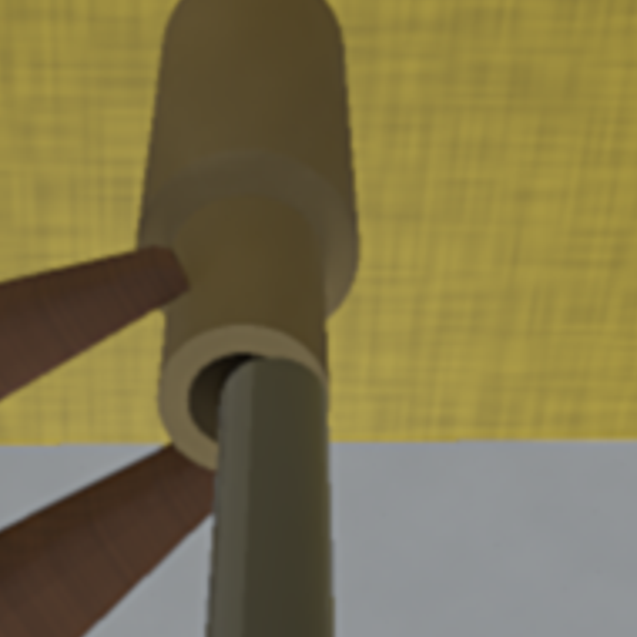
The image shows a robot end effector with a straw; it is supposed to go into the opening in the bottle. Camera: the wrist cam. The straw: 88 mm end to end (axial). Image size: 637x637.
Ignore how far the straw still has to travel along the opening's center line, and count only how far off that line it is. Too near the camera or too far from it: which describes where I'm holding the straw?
Too near the camera.
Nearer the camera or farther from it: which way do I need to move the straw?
Farther from it.
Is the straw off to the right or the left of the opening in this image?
The right
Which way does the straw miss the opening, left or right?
right
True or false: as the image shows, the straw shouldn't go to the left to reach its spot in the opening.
False
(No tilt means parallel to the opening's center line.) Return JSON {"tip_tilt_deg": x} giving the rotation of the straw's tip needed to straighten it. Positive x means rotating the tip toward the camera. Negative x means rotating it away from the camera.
{"tip_tilt_deg": 2.4}
